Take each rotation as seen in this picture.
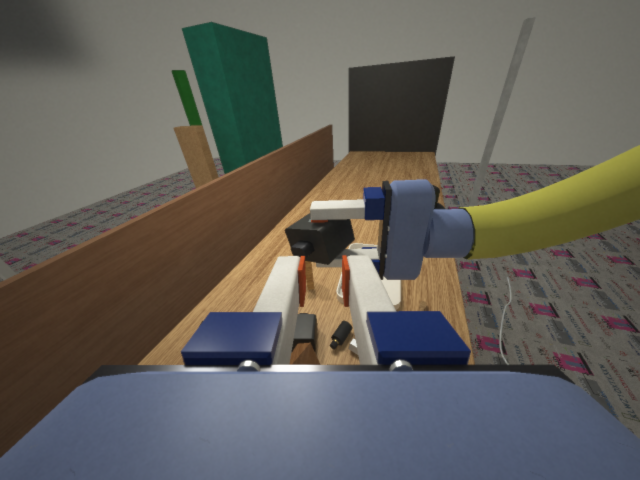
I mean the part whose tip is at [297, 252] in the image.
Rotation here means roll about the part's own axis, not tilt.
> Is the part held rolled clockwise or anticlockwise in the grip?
anticlockwise
